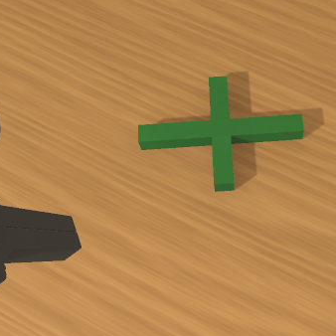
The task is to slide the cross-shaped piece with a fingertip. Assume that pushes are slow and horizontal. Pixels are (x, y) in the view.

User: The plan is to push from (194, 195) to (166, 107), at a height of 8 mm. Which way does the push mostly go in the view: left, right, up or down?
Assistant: up

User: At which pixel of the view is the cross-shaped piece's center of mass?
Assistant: (221, 132)

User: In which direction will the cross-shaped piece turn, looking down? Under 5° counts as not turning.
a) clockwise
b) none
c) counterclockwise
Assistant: a
